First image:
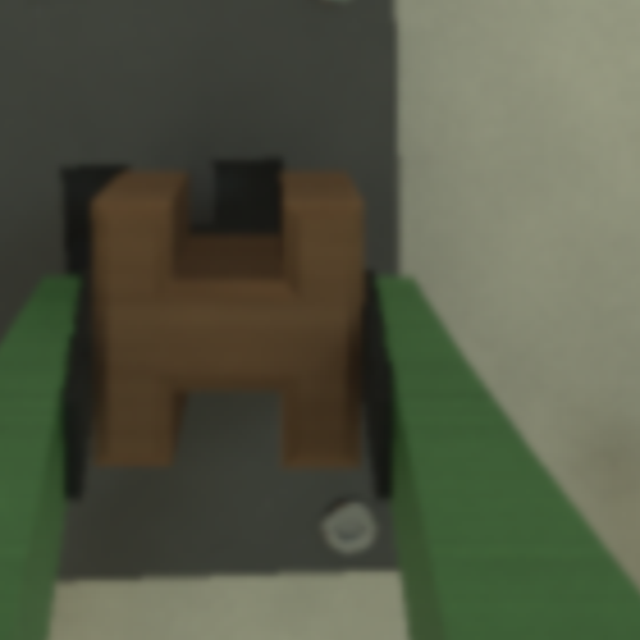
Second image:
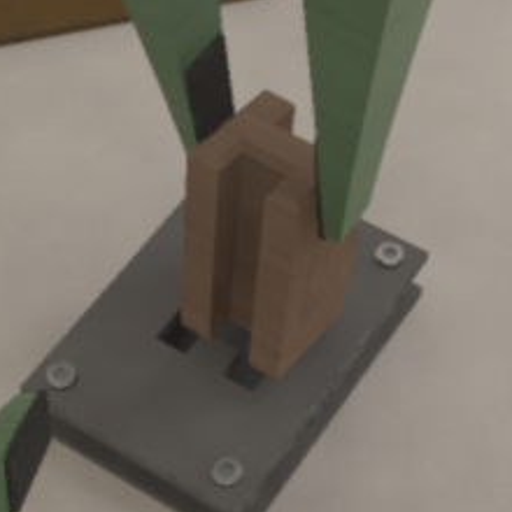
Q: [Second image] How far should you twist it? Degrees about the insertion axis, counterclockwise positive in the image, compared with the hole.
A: +2

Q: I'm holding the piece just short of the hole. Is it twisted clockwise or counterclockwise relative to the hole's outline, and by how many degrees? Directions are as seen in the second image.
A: Clockwise, 2 degrees.

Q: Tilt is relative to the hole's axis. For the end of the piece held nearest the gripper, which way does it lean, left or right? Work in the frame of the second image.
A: right

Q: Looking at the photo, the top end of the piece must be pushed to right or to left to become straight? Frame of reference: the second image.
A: left

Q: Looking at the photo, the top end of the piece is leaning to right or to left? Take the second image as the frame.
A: right

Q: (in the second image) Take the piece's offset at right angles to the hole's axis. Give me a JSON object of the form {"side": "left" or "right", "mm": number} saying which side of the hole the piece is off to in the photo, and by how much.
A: {"side": "right", "mm": 4.6}

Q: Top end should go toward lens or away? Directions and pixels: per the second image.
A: toward

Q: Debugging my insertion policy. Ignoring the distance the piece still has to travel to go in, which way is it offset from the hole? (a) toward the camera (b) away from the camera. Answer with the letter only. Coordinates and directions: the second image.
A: a

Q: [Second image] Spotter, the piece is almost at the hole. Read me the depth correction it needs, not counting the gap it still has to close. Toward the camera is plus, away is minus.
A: -3.1 mm

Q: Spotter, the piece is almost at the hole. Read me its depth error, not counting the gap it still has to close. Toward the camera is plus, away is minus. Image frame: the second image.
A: +3.1 mm
